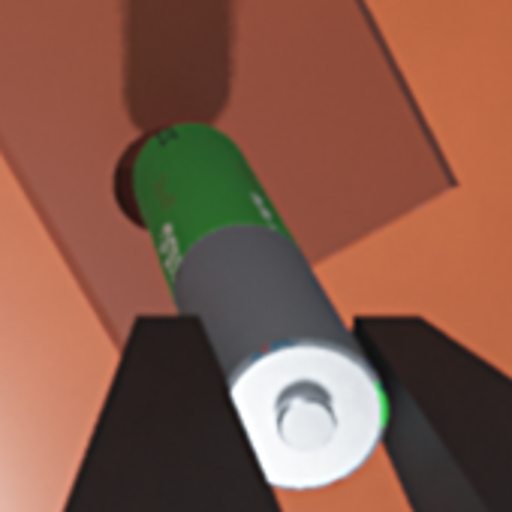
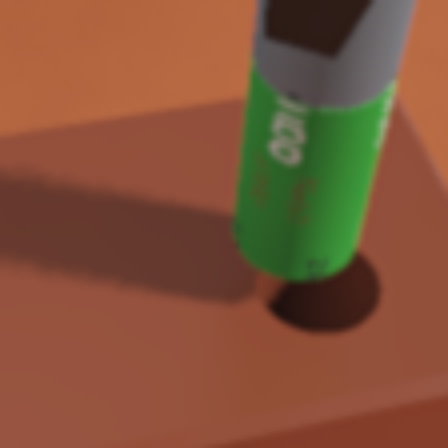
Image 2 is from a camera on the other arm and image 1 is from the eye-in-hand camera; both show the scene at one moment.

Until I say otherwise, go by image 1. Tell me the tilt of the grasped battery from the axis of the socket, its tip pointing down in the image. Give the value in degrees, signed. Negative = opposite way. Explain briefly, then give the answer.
Tip at [189, 176]
50 mm back along its center line: [303, 417]
If it were straight, that would be at [355, 413]
The difference has a component of 3.2 px down in the image
At about 10.8 px/mm, that's 3.2 / 10.8 = 0.3 mm
Its tail end leans asin(0.3 / 50) = 0° that way
So: 0
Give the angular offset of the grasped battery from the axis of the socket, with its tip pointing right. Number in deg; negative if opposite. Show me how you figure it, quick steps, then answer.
Tip at [189, 176]
50 mm back along its center line: [303, 417]
If it were straight, that would be at [355, 413]
The difference has a component of 51.0 px left
At about 11.53 px/mm, that's 51.0 / 11.53 = 4.4 mm
Its tail end leans asin(4.4 / 50) = 5° that way, so its tip points right
So: 5
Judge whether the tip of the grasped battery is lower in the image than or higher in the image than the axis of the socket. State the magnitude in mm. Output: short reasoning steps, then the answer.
Tip at [189, 176], socket at [168, 180]
Gap along the axis ≈ 7.6 mm
Pushed straight in, it lands at [173, 152]
Its miss has a component of 27.7 px up in the image
Scale that way ≈ 7.19 px/mm
Offset = 27.7 / 7.19 = 3.9 mm
So: higher, 3.9 mm
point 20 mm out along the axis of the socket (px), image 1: [214, 250]
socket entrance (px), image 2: [318, 284]
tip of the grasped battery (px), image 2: [294, 231]
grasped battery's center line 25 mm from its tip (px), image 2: [321, 77]
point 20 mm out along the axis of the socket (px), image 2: [343, 164]
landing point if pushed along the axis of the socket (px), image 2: [287, 273]
